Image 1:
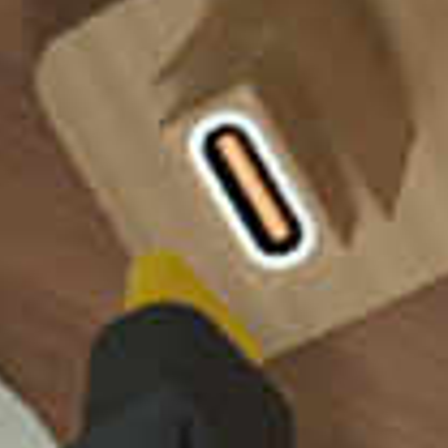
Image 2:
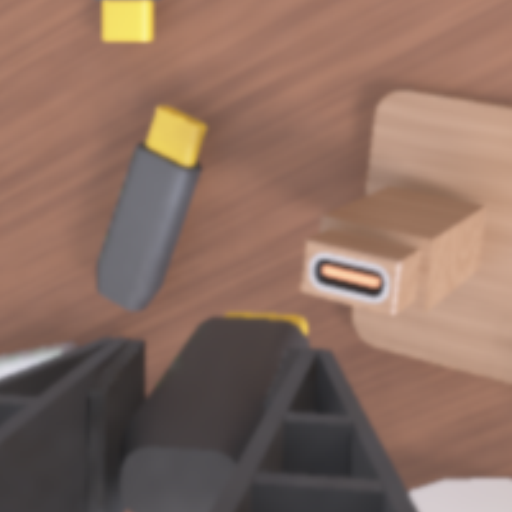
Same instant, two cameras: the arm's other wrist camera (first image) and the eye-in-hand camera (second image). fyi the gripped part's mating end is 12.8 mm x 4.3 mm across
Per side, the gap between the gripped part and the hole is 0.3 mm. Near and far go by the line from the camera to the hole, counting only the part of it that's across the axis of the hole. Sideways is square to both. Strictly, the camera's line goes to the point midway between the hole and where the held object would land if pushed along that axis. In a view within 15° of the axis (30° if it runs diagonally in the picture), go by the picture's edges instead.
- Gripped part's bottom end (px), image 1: (194, 309)
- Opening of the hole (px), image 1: (252, 190)
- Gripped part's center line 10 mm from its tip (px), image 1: (191, 389)
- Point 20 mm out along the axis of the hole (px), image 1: (216, 262)
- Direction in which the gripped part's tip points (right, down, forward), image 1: [0.01, -0.52, 0.85]
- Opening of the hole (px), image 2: (348, 277)
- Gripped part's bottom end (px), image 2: (264, 327)
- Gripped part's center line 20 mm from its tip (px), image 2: (235, 382)
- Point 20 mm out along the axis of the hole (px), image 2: (298, 308)
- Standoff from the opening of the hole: 0.0316 m
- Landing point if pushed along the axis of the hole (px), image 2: (349, 276)
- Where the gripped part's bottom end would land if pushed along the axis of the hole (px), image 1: (254, 189)
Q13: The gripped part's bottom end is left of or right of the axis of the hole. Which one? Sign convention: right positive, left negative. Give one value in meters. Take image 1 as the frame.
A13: 0.0001
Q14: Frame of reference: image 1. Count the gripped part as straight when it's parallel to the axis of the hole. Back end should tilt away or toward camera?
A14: toward
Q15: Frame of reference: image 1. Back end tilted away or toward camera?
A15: away
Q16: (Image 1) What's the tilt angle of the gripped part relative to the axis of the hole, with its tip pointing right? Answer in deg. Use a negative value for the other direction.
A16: -14
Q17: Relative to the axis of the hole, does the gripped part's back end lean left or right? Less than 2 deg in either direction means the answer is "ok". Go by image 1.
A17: Right
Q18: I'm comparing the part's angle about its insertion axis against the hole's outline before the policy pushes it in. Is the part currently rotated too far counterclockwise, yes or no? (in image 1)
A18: Yes.
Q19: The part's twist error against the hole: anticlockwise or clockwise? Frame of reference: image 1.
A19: The twist error is anticlockwise.
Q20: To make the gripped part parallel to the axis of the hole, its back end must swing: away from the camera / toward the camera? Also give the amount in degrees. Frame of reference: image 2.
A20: Away, 13 deg
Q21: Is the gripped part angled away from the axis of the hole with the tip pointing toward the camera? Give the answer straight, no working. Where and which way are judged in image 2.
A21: No
